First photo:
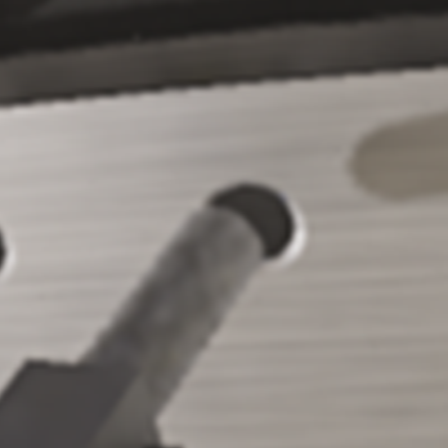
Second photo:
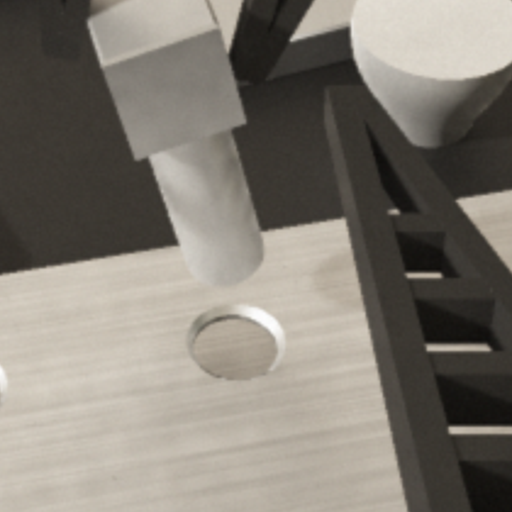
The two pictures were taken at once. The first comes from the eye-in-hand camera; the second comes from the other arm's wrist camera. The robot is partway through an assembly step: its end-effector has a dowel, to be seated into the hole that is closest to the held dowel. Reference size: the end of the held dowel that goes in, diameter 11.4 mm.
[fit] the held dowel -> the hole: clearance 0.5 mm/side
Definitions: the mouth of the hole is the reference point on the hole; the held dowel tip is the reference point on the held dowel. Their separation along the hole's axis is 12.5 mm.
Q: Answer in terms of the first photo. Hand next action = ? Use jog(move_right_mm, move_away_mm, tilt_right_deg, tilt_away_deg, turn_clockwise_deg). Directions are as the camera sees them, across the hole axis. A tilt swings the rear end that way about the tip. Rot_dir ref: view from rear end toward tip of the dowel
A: jog(2.6, 4.5, 11, -10, 0)
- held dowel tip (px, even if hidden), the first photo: (224, 239)
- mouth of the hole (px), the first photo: (250, 228)
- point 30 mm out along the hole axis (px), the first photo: (209, 348)
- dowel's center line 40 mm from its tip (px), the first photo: (80, 441)
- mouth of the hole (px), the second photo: (235, 342)
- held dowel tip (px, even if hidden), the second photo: (226, 258)
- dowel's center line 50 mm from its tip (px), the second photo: (151, 24)
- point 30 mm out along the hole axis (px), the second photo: (244, 196)
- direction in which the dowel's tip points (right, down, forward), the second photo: [0.26, 0.63, 0.73]
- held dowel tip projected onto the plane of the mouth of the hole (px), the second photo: (223, 316)
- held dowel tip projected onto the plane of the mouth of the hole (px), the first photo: (240, 194)
